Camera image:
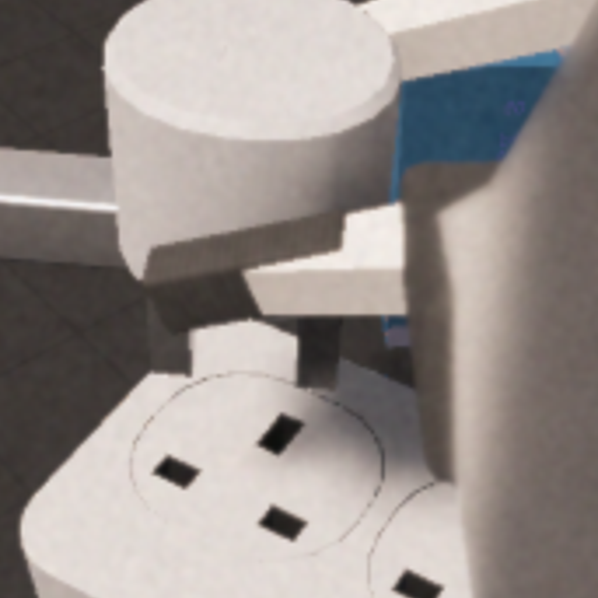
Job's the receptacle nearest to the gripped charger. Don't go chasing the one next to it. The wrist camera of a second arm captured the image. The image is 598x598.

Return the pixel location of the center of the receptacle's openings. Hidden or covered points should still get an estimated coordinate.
[258, 461]
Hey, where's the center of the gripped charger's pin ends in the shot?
[252, 334]
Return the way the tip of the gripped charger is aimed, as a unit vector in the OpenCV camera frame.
[-0.08, 0.65, 0.75]
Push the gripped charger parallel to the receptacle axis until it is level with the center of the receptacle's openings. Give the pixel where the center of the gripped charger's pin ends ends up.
[258, 460]
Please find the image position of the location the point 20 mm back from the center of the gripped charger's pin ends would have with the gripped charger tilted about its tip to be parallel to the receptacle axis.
[248, 237]
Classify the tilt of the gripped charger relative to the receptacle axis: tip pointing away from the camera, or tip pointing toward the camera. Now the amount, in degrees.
3.1° toward
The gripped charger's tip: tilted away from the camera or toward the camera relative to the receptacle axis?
toward
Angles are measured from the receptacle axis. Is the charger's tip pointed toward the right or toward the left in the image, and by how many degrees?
Toward the left, 2.3°
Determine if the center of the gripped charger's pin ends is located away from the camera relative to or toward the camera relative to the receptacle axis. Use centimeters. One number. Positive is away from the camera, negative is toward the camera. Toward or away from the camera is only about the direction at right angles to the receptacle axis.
0.01
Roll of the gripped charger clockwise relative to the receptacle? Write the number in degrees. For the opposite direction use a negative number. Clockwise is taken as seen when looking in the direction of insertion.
-25.7
